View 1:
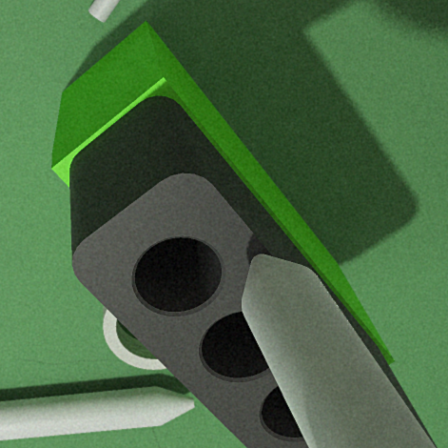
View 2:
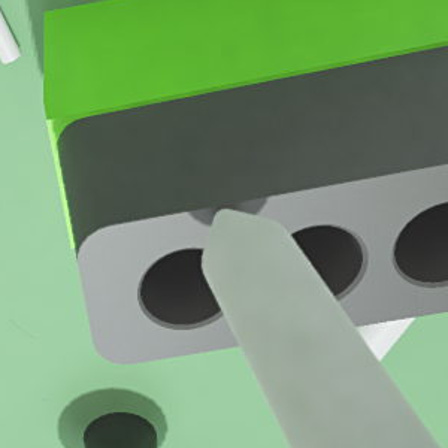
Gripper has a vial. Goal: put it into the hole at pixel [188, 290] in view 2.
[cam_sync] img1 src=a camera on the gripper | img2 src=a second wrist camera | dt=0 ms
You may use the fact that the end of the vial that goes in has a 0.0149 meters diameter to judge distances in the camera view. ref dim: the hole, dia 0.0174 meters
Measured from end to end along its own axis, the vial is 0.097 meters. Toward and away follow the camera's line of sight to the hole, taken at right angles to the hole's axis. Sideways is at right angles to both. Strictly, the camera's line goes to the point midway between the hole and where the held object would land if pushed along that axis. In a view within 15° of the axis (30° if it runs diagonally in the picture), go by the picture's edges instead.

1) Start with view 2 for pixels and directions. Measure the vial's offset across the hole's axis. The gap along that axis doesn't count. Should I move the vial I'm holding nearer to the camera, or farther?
I should move it farther.
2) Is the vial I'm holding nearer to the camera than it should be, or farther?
It's nearer than it should be.
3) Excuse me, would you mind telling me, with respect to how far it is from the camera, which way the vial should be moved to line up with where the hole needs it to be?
Farther from the camera
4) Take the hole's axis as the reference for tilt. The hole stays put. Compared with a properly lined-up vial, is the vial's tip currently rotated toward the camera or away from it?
The tip is rotated 3° away from the camera.
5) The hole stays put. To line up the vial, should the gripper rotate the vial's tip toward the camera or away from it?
Rotate the tip 3° toward the camera.
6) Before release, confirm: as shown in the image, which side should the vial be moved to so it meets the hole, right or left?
Left
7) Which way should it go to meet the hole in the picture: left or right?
Left
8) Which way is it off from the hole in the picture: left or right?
Right
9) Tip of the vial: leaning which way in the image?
Left
